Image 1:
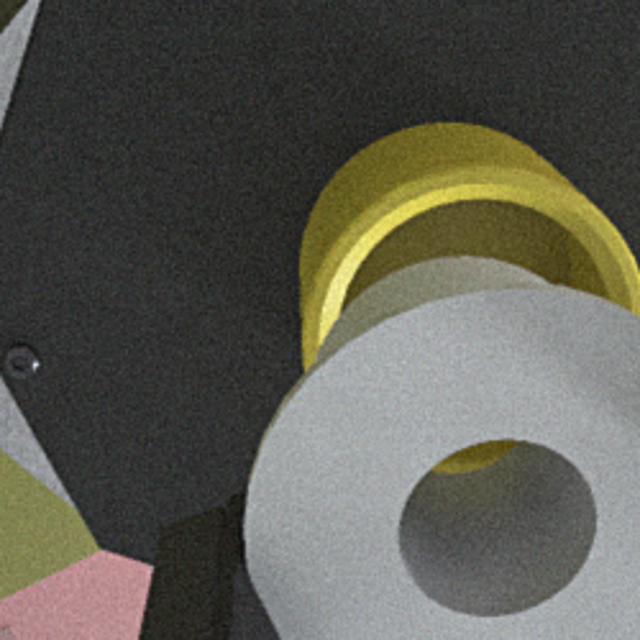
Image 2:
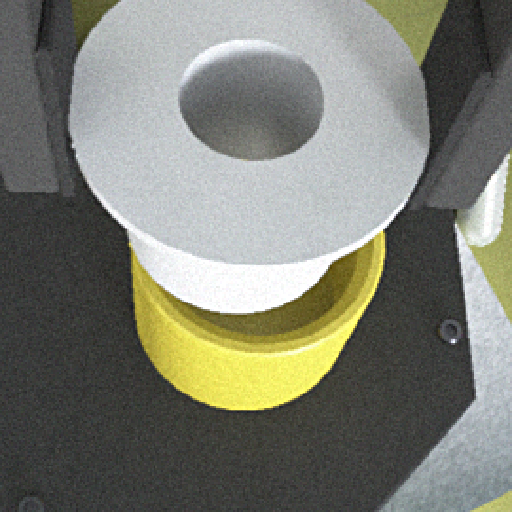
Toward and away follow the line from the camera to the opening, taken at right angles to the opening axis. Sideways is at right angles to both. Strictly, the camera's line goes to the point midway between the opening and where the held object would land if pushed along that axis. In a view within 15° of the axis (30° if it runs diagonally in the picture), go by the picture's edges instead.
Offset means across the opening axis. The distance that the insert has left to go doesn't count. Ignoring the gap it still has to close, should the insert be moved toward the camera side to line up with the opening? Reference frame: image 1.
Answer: Yes
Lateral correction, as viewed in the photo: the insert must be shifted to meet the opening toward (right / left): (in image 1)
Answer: Right
